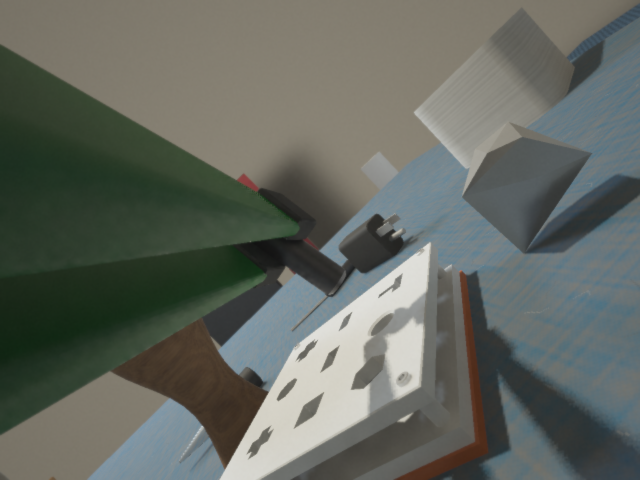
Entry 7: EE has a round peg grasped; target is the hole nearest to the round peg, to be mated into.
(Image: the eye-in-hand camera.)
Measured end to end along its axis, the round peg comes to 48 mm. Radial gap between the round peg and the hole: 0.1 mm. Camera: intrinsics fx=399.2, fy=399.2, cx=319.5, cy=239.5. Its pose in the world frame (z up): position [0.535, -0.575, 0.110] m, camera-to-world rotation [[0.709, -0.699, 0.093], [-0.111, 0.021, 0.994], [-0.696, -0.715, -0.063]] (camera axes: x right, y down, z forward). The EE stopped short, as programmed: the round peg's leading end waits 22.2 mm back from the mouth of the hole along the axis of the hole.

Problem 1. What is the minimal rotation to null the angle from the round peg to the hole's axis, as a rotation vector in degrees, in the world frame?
[3, 11, 0]
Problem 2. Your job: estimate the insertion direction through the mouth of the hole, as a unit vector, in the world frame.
[0.00, 0.00, -1.00]
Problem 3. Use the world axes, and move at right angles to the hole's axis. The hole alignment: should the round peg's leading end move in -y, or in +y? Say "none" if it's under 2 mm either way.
none
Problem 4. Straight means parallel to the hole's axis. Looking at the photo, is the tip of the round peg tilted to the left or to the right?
To the right.
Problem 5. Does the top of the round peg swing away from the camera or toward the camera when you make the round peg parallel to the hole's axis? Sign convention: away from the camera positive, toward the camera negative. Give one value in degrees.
-2
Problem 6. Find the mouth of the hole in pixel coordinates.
[380, 322]
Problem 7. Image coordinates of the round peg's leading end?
[339, 284]
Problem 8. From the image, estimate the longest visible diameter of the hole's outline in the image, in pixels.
32 px
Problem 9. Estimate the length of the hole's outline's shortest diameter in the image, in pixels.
10 px
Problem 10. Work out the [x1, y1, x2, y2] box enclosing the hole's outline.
[369, 311, 392, 334]
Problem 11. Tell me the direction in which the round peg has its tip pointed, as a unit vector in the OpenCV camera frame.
[0.82, 0.57, 0.03]
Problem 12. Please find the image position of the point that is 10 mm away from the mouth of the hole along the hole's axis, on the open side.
[363, 304]
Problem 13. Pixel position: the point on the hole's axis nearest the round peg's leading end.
[341, 282]
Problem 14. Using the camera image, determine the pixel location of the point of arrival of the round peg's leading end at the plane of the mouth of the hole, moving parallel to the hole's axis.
[378, 324]
